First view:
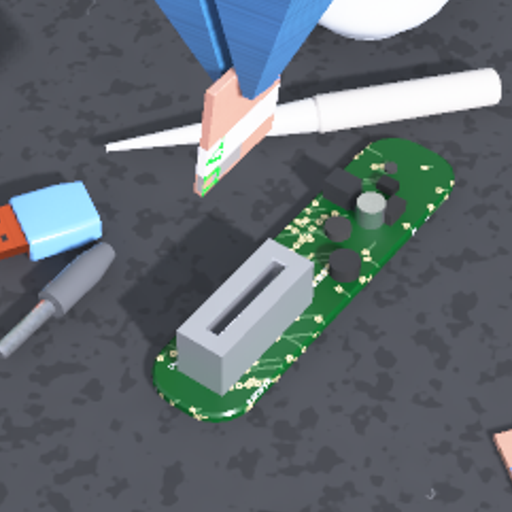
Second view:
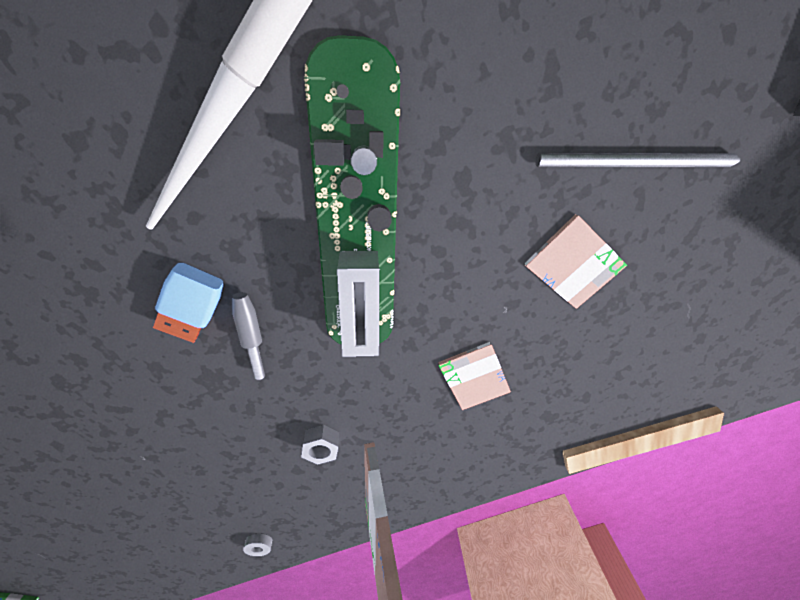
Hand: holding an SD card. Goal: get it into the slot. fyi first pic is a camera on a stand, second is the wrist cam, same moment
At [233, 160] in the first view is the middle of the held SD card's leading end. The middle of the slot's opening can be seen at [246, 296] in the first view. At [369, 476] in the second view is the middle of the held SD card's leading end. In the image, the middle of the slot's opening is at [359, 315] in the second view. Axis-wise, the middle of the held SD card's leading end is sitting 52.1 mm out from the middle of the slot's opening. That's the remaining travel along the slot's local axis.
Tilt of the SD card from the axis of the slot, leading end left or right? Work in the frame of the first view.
Left
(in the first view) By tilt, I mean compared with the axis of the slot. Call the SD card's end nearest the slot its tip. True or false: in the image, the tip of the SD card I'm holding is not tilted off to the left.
False
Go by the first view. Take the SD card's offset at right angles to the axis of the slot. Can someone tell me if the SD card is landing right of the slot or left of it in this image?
It's landing left of it.
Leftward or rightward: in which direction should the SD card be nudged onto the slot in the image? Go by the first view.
Rightward
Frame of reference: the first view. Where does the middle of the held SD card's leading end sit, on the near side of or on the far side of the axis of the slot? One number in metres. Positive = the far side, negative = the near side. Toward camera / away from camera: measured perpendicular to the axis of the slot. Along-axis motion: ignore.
-0.0079
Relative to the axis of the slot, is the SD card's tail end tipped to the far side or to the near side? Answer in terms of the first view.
Near side
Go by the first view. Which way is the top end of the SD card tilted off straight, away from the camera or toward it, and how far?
Toward the camera, 6 degrees
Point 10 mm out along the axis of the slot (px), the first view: [246, 266]
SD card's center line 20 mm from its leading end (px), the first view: [242, 97]
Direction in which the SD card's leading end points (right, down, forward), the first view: [-0.15, 0.67, 0.72]
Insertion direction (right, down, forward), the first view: [-0.05, 0.75, 0.66]
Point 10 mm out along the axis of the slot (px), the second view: [359, 333]
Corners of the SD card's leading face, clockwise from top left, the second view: [364, 443], [374, 441], [374, 504], [365, 505]
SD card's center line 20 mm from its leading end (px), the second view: [385, 582]
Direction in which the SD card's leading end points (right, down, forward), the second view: [-0.21, -0.53, 0.82]
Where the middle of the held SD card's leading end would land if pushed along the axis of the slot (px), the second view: [367, 334]
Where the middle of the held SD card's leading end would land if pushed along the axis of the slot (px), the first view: [234, 323]
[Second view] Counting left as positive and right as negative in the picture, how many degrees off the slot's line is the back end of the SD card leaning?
-8°
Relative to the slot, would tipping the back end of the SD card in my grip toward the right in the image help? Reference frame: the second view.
No
